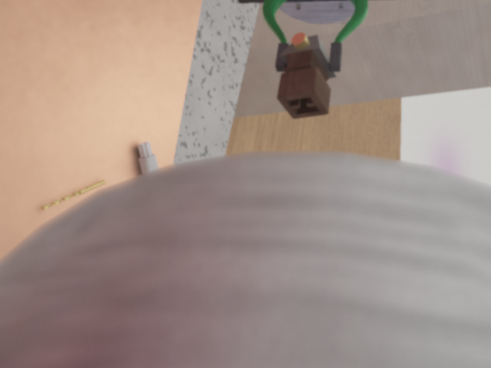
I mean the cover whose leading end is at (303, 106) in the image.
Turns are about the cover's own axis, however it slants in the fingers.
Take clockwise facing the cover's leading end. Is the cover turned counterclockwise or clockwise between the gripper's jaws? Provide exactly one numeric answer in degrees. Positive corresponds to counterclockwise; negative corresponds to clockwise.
+16
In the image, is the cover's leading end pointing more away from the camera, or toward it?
Toward
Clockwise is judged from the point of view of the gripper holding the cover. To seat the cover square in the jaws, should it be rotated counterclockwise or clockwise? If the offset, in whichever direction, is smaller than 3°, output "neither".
Counterclockwise
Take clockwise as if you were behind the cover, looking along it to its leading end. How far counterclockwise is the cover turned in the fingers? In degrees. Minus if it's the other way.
-16
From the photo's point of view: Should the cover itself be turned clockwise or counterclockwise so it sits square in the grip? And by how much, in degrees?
Clockwise, 16°
